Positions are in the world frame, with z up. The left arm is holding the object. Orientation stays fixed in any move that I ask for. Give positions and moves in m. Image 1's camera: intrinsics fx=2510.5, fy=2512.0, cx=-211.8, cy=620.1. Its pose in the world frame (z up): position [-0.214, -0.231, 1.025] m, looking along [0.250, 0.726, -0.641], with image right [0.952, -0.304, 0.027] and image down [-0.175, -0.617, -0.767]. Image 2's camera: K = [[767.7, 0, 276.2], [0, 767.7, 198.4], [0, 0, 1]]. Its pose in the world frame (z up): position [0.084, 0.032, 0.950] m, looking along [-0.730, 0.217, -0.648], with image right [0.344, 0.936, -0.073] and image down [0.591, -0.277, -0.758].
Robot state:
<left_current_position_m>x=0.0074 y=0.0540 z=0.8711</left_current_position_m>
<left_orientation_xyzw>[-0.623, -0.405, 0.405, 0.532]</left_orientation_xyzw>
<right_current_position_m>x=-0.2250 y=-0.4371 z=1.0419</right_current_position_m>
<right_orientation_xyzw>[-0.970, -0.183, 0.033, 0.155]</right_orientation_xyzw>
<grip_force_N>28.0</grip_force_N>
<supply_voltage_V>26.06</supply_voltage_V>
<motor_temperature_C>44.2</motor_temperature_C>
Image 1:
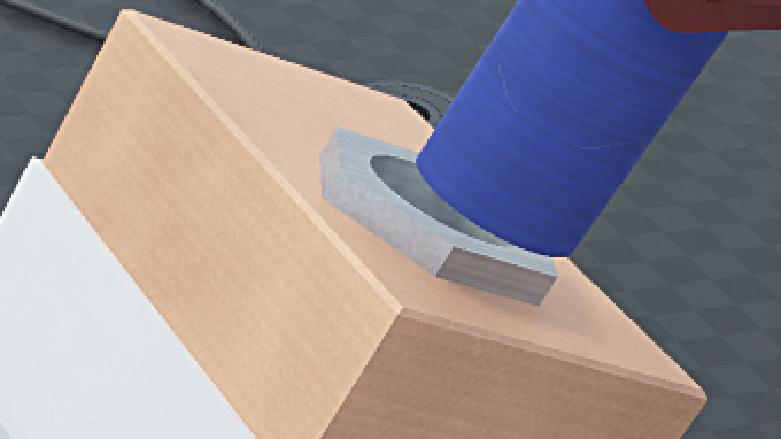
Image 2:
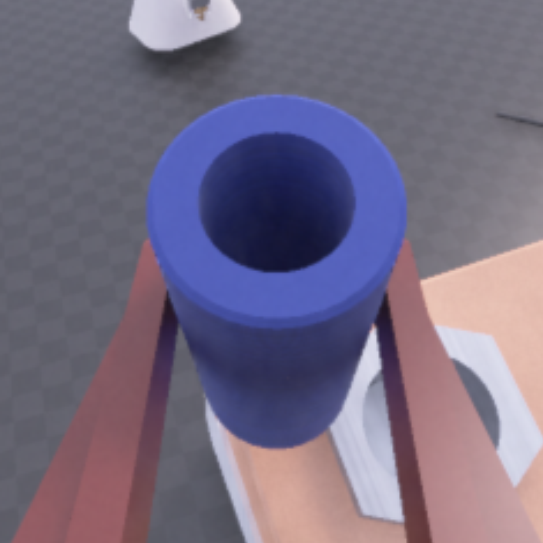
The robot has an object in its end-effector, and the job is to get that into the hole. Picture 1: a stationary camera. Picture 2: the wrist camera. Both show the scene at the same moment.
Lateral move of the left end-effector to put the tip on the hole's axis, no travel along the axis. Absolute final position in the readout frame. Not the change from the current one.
x=0.0226 y=0.0822 z=0.8645

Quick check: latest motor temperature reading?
44.2 C

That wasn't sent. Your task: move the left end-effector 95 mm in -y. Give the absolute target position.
x=0.0074 y=-0.0410 z=0.8711
